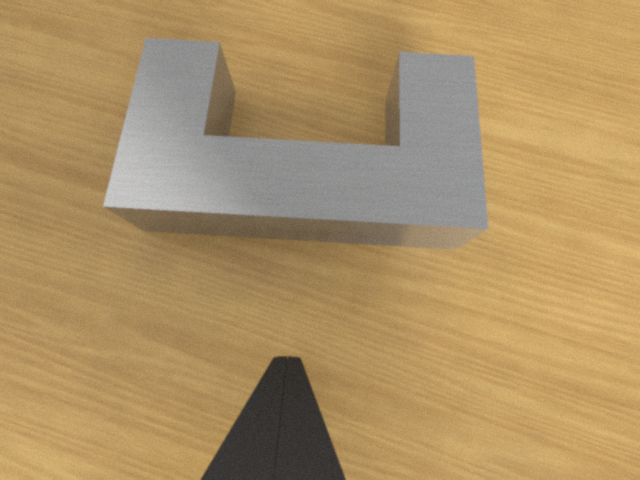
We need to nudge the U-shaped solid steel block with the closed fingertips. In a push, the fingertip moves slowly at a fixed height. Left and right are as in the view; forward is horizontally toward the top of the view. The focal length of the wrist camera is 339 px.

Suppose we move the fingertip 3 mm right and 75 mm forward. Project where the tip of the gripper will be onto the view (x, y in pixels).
(299, 168)

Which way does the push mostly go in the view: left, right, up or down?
up

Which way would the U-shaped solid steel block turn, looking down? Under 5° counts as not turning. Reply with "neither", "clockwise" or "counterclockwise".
neither
